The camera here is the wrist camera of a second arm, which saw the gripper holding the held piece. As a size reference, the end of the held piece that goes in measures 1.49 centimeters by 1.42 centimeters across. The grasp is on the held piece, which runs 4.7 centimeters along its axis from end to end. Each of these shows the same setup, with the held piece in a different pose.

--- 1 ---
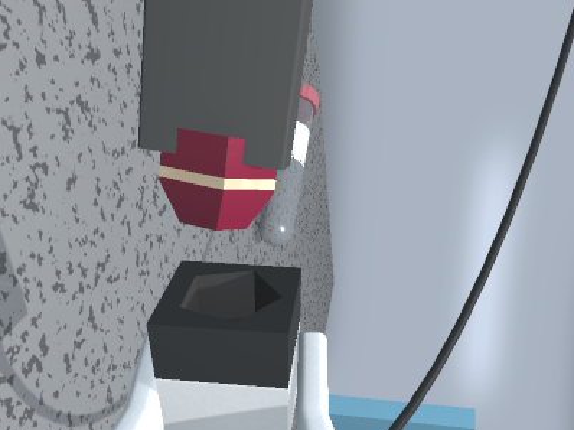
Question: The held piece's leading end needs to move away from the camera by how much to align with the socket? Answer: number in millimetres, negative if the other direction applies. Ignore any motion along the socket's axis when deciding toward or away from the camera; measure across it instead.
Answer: 1.7
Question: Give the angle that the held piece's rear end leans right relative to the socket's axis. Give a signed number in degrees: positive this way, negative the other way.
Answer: 9
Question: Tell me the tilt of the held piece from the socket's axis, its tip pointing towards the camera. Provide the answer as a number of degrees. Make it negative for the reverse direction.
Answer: 13
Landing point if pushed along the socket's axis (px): (217, 300)

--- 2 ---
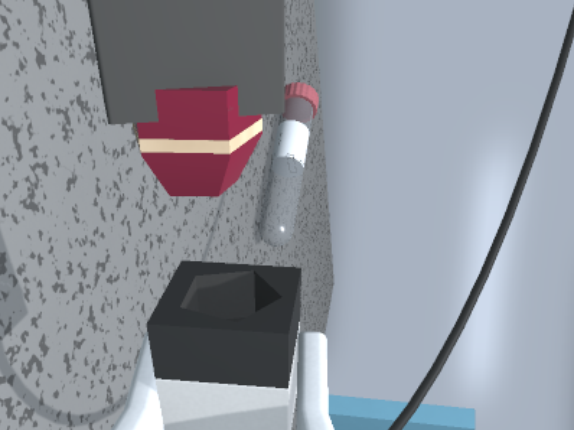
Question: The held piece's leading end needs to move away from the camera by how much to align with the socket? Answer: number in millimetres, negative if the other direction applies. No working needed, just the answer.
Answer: 8.8
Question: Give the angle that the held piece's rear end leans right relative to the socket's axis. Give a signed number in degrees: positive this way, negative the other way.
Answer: 0
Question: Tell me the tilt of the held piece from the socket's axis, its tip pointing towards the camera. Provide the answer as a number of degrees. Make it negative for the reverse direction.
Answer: 0
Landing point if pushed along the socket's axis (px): (210, 327)
